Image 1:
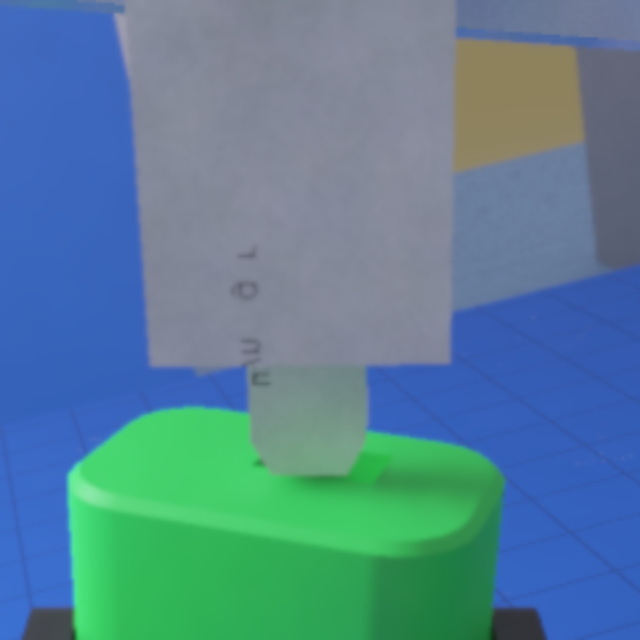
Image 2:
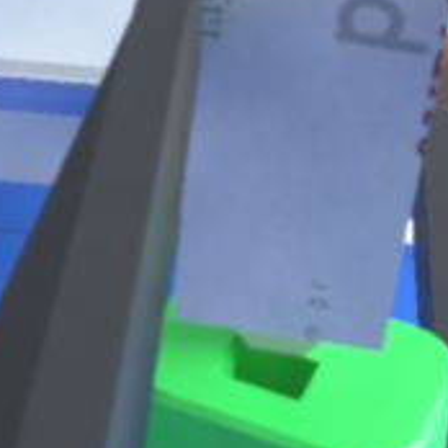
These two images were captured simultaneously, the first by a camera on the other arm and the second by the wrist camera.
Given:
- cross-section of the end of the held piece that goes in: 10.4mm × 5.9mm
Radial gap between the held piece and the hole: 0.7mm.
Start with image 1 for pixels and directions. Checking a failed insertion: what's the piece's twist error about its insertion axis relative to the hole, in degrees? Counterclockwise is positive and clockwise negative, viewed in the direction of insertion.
15°

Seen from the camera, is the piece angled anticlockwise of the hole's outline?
Yes

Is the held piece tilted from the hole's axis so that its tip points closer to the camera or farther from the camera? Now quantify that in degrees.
4° closer

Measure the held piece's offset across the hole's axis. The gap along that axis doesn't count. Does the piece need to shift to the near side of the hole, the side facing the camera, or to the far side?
far

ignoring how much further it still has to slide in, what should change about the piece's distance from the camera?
make it farther
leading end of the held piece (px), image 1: x=310, y=468
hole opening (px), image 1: x=323, y=460
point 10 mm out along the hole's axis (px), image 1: x=327, y=359
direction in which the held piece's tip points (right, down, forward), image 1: [0.03, 0.91, 0.42]
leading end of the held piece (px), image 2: x=279, y=339
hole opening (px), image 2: x=267, y=367
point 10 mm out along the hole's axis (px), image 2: x=271, y=307
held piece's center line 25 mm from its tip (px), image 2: x=300, y=195
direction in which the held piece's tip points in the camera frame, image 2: [-0.13, 0.83, 0.54]
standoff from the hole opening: 1 mm
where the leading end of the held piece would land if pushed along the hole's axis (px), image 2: x=279, y=344
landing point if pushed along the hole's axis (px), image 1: x=310, y=476
